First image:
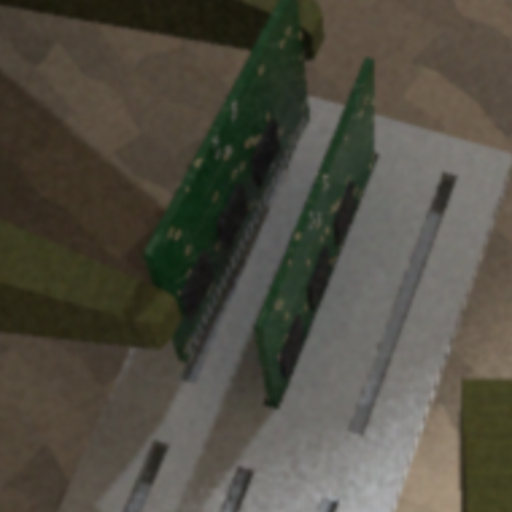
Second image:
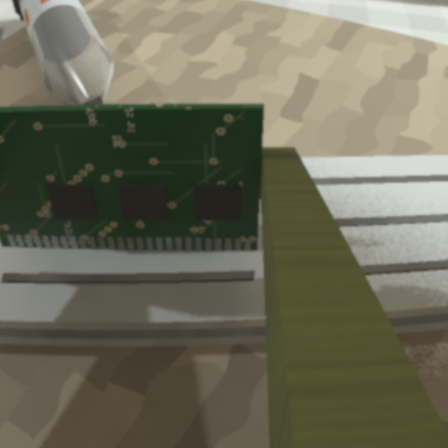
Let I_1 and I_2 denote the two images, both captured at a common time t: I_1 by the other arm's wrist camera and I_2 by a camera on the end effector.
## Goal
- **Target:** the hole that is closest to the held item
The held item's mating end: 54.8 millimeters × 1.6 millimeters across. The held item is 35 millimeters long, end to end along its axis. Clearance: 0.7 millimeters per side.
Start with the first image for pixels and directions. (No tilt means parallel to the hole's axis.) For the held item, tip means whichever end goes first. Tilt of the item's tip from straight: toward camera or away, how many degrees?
Toward, 2°
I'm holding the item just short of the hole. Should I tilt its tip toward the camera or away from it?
Away from the camera.
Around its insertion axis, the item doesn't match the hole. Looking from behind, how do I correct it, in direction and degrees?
Counter-clockwise by 3°
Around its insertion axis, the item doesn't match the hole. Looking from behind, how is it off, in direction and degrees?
Clockwise by 3°
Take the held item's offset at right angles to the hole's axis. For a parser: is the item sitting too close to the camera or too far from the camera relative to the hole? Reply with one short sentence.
It is too close to the camera.
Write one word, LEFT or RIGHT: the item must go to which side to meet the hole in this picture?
LEFT
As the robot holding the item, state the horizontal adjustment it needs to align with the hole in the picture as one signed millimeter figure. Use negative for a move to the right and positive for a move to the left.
+1.2 mm
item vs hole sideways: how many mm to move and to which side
1.2 mm, left
